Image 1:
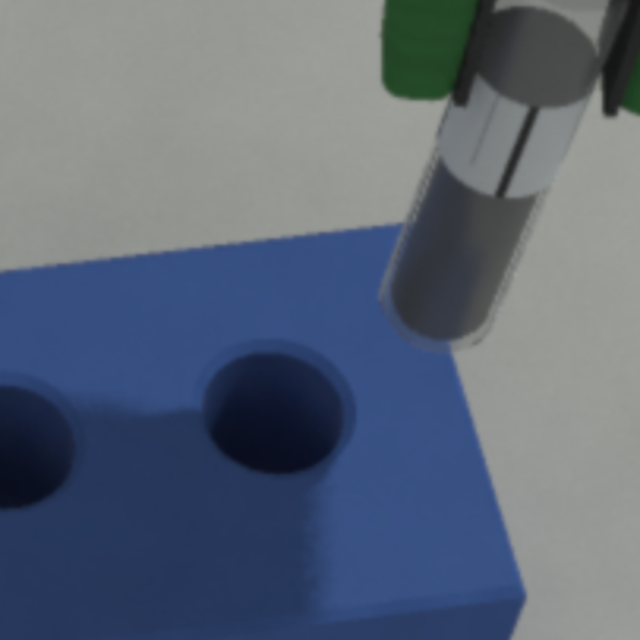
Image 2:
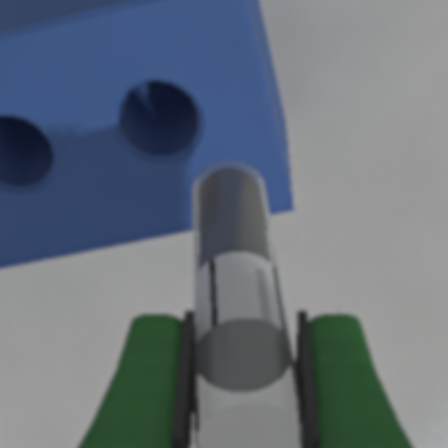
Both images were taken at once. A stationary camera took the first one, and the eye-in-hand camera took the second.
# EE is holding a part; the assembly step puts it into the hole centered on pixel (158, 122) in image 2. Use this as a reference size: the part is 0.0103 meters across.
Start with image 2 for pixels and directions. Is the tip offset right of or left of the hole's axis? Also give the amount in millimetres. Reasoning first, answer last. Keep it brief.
Tip at (228, 189), hole at (158, 122)
Gap along the axis ≈ 20.0 mm
Pushed straight in, it lands at (230, 126)
Its miss has a component of 72.8 px right
Scale that way ≈ 6.15 px/mm
Offset = 72.8 / 6.15 = 11.8 mm
Answer: Right, 11.8 mm
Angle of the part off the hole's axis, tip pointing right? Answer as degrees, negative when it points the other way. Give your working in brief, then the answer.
Tip at (228, 189)
30 mm back along its center line: (240, 321)
If it were straight, that would be at (223, 327)
The difference has a component of 15.5 px right
At about 8.95 px/mm, that's 15.5 / 8.95 = 1.7 mm
Its back end leans asin(1.7 / 30) = 3° that way, so its tip points left
Answer: -3
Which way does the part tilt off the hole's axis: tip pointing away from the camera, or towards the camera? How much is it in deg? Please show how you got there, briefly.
Tip at (228, 189)
30 mm back along its center line: (240, 321)
If it were straight, that would be at (223, 327)
The difference has a component of 7.7 px towards the camera
At about 6.9 px/mm, that's 7.7 / 6.9 = 1.1 mm
Its back end leans asin(1.1 / 30) = 2° that way, so its tip points away from the camera
Answer: Away, 2°
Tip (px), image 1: (435, 308)
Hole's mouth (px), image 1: (274, 407)
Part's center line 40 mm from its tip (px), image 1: (547, 23)
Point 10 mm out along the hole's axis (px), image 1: (287, 350)
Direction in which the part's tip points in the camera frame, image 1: [-0.07, 0.61, 0.79]
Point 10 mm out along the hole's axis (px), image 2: (152, 151)
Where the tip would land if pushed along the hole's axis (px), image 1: (401, 424)
